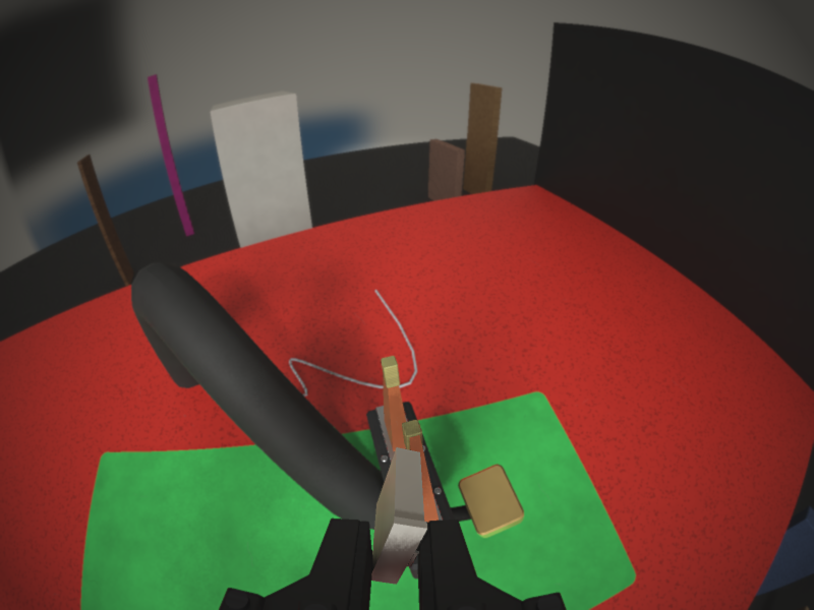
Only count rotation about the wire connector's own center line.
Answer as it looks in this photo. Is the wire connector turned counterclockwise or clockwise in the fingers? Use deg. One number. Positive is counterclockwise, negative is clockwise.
-15
